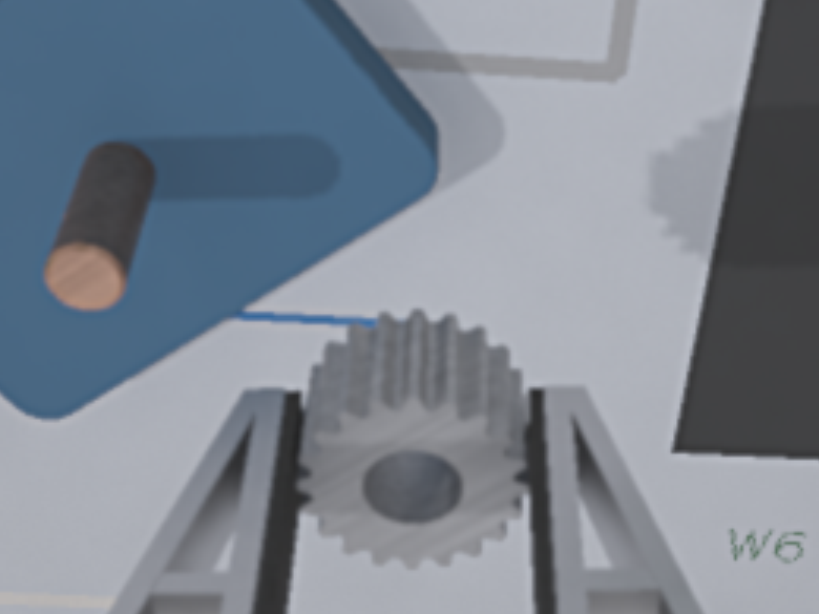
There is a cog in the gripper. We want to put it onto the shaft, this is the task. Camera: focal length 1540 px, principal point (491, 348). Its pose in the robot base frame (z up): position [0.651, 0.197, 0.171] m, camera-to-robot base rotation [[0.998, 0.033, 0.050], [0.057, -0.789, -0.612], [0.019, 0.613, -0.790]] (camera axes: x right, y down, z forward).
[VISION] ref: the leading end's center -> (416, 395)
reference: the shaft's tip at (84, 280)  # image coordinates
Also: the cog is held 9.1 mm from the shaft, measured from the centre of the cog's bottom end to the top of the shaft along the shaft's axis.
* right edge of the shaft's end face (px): (120, 286)
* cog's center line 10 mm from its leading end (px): (414, 456)
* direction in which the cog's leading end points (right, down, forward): [-0.01, -0.61, 0.79]
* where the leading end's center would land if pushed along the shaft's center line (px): (418, 344)
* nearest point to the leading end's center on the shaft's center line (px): (67, 330)
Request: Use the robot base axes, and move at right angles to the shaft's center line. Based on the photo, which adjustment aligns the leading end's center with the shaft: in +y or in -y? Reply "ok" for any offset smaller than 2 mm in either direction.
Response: +y
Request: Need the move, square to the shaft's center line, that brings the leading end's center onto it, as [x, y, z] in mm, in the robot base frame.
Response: [-36.9, 7.4, 0.0]
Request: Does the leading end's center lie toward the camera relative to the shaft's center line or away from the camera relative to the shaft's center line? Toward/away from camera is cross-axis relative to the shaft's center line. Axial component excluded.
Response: away
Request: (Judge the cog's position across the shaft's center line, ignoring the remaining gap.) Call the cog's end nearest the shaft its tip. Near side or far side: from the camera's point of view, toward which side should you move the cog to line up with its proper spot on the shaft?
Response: Near side
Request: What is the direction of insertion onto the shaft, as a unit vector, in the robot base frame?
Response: [0.00, 0.00, -1.00]
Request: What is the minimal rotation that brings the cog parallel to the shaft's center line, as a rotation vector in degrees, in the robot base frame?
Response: [0, 0, 0]
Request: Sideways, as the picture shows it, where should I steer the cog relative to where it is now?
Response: Further left
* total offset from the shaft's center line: 38 mm
